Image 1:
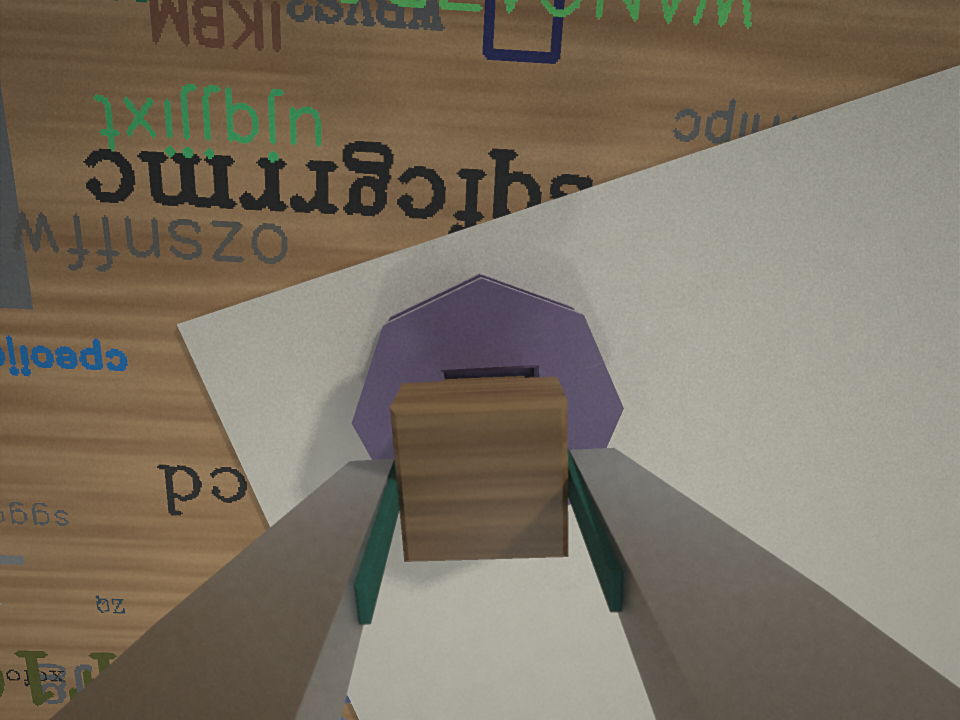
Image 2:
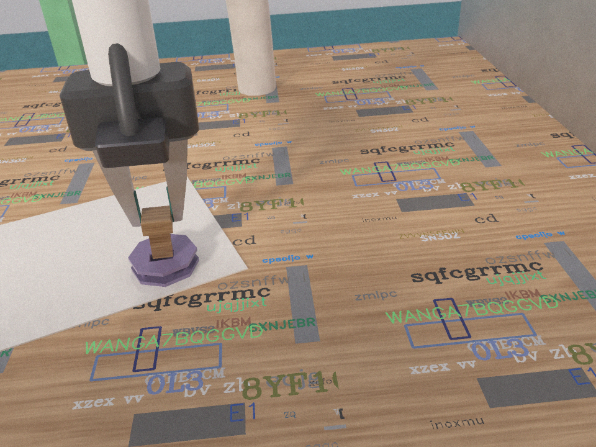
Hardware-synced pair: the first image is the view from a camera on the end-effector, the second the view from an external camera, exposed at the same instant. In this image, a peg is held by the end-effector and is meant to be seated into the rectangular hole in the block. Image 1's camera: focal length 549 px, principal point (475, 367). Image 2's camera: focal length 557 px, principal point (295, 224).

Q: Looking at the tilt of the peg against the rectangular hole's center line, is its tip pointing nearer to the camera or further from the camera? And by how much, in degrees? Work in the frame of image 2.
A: 0 deg
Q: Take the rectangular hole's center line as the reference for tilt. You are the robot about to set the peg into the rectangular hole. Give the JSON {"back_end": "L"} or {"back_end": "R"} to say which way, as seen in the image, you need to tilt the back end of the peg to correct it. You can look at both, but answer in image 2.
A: {"back_end": "L"}
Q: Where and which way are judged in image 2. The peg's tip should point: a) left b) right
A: b
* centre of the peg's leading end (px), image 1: (484, 395)
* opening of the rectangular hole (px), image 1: (490, 394)
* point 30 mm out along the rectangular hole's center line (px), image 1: (498, 440)
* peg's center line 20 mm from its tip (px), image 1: (483, 425)
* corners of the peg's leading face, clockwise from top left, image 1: (443, 379), (524, 375), (525, 412), (445, 415)
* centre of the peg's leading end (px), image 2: (163, 255)
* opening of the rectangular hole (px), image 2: (161, 255)
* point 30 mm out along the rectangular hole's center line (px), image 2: (155, 230)
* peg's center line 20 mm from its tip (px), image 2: (160, 238)
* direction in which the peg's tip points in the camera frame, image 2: [0.00, 0.83, 0.56]
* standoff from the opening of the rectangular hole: 1 mm
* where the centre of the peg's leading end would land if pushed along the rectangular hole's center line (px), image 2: (163, 255)
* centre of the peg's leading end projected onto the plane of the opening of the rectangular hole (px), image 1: (484, 395)
